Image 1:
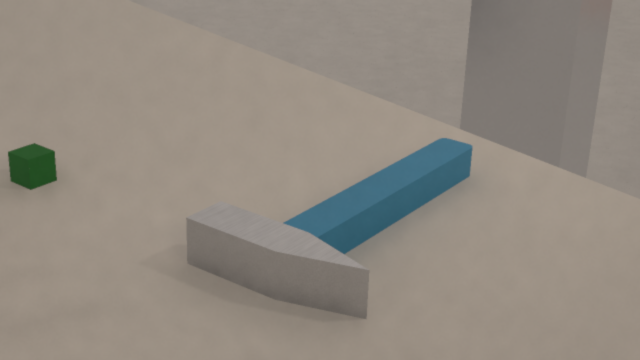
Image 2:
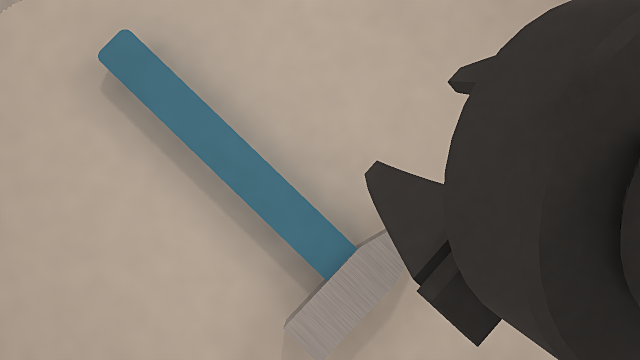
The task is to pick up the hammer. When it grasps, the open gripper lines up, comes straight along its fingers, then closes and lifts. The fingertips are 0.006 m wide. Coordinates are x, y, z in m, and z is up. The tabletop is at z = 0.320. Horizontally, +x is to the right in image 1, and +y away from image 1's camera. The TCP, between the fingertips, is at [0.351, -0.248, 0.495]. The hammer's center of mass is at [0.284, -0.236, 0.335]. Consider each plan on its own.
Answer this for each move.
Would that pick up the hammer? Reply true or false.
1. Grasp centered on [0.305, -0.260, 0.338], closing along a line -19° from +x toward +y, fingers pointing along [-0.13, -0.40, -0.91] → false
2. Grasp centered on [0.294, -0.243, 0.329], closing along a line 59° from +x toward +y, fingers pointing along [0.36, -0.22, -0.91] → false
